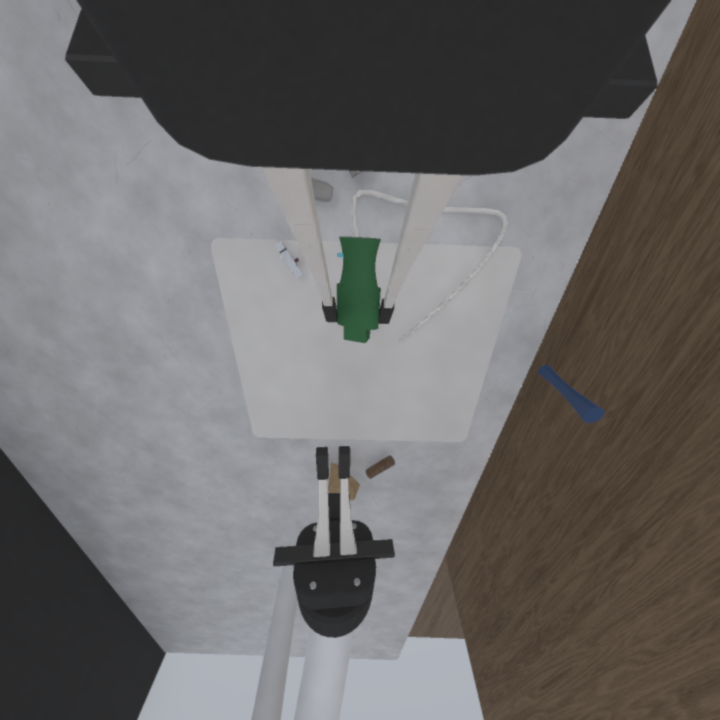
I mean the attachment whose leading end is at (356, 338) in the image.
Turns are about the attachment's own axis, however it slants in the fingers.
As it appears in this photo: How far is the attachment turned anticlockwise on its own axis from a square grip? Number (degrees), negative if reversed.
-19

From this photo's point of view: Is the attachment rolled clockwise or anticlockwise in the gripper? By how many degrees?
clockwise, 19°

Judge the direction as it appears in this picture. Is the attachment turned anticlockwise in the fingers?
no

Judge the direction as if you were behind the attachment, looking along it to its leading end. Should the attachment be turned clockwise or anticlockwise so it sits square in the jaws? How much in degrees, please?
anticlockwise, 19°
